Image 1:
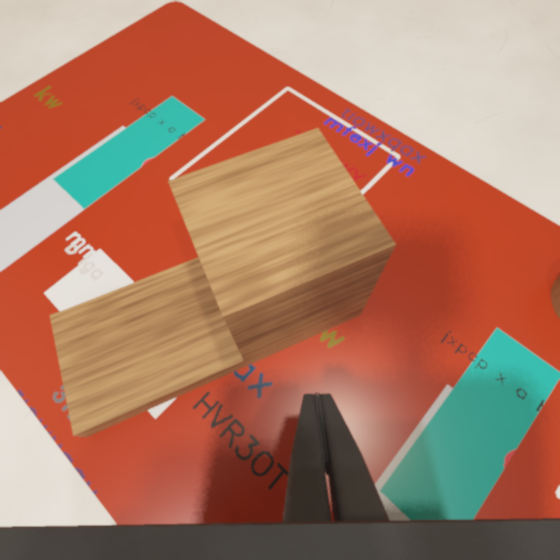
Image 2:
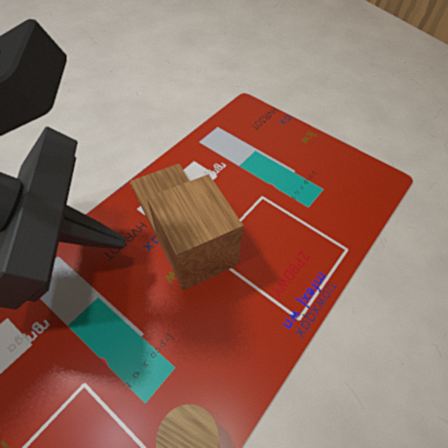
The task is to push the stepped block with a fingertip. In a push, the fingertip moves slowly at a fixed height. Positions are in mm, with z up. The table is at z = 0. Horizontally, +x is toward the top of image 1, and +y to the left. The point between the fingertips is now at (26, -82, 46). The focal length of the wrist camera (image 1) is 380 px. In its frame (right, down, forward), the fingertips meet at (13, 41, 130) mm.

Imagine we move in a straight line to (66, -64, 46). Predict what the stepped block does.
It slides along with almost no turn.
